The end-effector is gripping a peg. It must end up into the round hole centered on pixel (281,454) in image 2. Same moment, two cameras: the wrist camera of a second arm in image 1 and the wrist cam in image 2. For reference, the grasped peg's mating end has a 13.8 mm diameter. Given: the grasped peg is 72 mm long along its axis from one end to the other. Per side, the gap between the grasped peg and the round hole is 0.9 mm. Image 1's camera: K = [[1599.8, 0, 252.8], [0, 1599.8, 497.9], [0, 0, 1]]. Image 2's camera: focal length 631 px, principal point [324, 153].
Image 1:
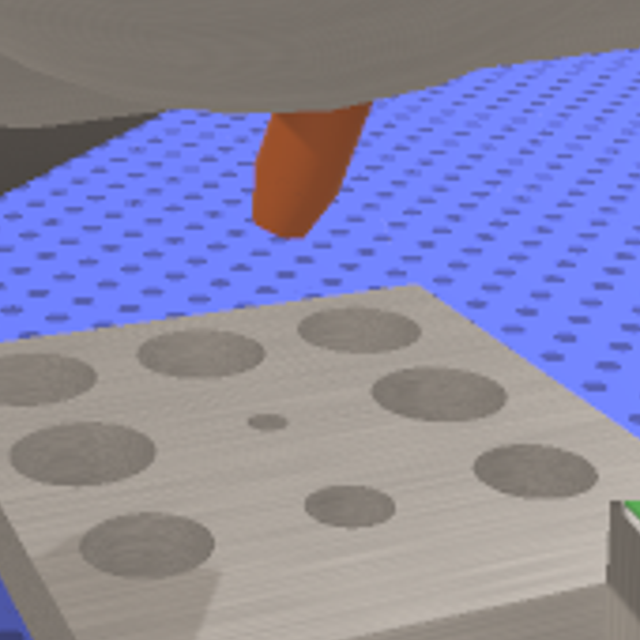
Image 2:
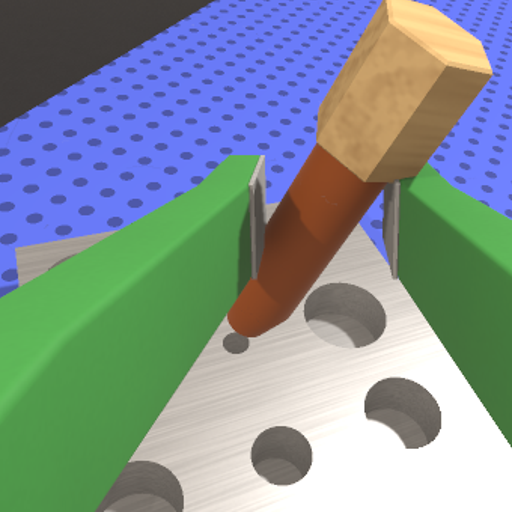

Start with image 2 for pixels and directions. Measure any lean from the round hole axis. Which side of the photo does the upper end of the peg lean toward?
The right.
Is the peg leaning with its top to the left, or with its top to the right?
Top to the right
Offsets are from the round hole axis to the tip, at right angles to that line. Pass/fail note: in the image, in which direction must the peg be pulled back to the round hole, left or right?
Right
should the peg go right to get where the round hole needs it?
yes
